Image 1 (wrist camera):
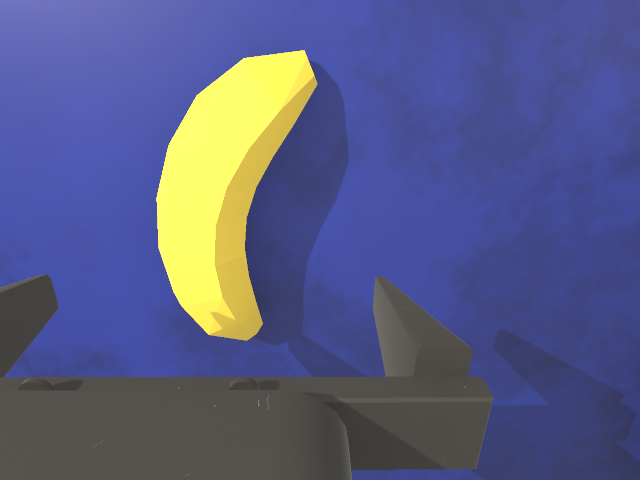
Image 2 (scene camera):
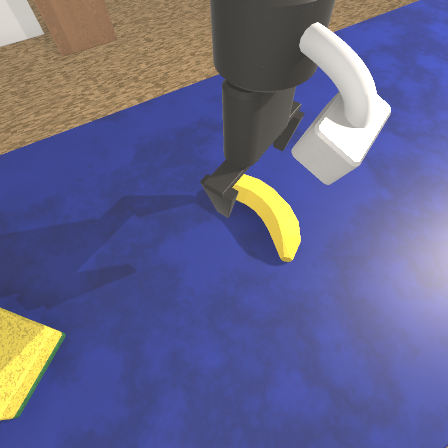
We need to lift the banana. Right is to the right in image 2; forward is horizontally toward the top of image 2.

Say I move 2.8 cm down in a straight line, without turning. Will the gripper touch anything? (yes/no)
no
